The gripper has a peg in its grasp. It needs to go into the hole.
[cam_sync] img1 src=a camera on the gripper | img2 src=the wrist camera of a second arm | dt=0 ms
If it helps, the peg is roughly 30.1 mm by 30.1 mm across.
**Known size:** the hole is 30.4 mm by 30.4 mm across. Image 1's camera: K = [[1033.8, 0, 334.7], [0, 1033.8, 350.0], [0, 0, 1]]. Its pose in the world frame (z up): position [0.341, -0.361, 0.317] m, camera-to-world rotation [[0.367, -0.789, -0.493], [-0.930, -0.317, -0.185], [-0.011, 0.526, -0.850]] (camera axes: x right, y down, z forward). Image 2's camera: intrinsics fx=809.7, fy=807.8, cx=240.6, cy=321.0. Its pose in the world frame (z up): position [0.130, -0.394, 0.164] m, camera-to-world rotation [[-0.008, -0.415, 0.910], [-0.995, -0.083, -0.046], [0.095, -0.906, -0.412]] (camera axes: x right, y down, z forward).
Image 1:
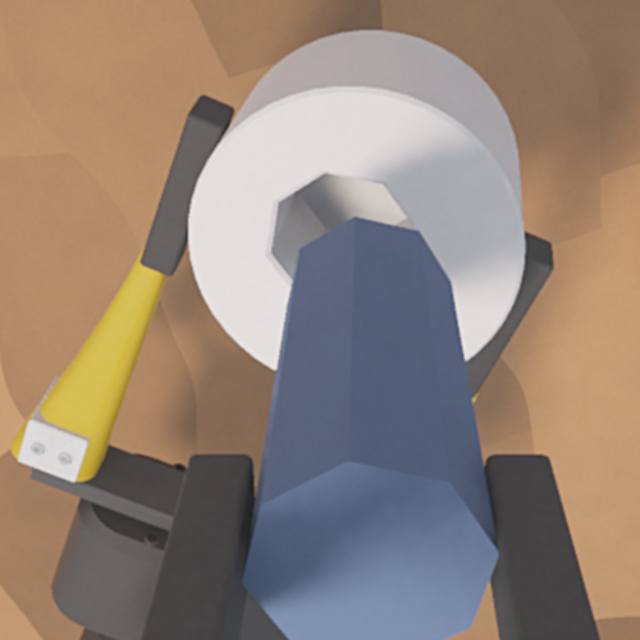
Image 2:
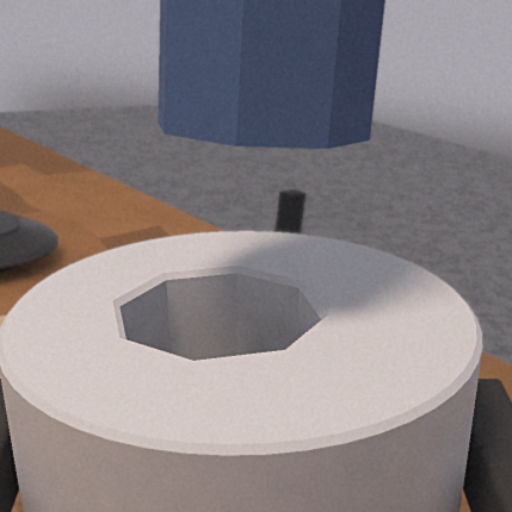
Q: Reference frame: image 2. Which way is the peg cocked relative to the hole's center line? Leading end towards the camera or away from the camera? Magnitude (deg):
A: towards, 5°

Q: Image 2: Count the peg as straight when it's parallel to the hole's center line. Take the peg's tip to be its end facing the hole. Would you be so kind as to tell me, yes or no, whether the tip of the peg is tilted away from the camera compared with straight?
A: No

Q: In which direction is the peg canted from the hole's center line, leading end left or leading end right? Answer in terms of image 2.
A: left

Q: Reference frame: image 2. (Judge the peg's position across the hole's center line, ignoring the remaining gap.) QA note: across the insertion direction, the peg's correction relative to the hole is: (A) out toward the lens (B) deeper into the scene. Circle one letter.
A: A

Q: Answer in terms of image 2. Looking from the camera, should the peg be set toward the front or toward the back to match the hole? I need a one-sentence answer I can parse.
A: It should be set toward the front.
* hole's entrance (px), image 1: [341, 243]
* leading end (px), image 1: [368, 294]
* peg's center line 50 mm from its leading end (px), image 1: [368, 432]
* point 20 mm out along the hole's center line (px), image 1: [329, 286]
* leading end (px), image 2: [261, 130]
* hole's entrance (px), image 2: [218, 307]
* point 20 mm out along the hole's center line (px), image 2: [215, 185]
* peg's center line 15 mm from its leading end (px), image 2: [267, 24]
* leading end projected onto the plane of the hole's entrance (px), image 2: [261, 293]
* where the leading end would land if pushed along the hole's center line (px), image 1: [380, 236]
